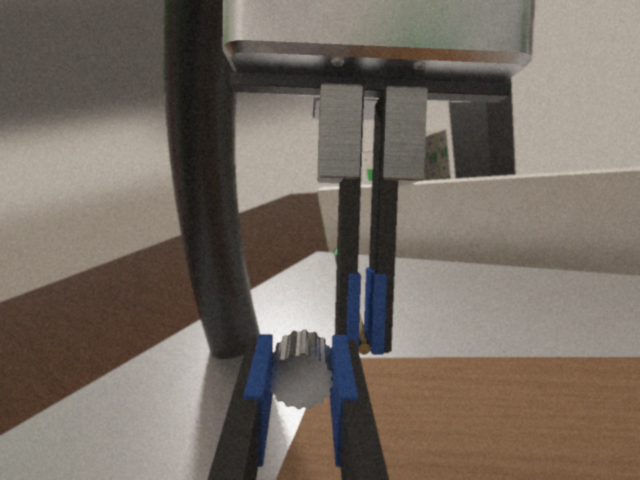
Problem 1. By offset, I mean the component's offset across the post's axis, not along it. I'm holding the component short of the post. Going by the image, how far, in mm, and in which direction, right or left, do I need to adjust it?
26.9 mm, right

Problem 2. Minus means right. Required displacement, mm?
-26.9 mm

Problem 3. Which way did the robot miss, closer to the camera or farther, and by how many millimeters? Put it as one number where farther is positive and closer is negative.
-11.1 mm

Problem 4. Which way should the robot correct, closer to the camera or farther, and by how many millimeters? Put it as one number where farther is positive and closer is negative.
+11.1 mm

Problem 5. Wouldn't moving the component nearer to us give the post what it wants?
No
